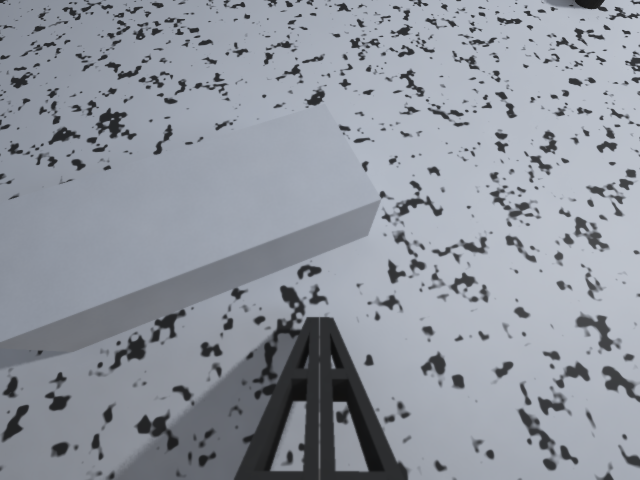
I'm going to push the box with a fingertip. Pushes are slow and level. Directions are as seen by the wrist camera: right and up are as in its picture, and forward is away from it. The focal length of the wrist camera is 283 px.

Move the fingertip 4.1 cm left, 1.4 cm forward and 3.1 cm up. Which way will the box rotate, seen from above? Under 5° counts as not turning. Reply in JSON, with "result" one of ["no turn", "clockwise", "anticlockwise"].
{"result": "no turn"}

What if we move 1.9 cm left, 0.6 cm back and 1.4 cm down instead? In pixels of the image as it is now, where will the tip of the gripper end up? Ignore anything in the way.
(265, 369)
